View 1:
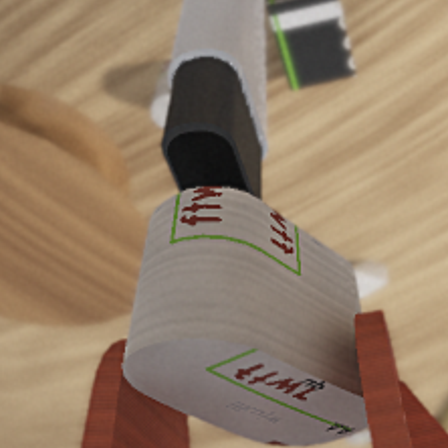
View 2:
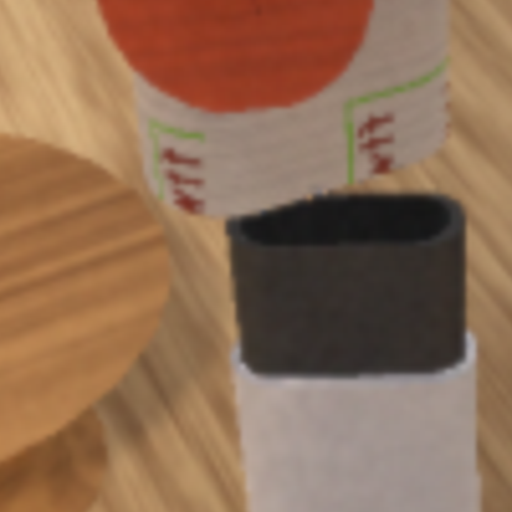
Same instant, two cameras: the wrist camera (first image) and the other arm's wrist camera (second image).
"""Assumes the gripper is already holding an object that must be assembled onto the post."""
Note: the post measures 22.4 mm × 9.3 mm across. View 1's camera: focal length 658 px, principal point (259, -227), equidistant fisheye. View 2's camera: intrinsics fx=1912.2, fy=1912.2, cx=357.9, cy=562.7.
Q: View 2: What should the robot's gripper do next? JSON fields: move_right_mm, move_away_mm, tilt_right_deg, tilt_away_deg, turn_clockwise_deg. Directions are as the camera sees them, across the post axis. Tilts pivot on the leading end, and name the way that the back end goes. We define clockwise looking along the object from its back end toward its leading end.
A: {"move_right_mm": 3.7, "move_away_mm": 4.4, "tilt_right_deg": -1, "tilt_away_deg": 0, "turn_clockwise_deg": 29}
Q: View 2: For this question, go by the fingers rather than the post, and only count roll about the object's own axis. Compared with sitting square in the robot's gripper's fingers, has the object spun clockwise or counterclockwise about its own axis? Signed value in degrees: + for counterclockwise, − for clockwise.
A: 29
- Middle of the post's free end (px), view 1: (213, 186)
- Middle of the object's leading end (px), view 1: (256, 256)
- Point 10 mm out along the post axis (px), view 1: (209, 243)
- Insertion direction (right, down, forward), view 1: [-0.01, -0.15, 0.99]
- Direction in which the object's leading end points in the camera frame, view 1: [0.00, -0.14, 0.99]
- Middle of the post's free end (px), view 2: (345, 219)
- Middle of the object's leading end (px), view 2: (299, 151)
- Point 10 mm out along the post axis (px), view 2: (339, 124)
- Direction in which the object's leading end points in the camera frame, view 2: [0.03, 0.73, 0.68]
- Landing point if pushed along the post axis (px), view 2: (306, 248)
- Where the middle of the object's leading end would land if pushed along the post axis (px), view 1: (255, 198)
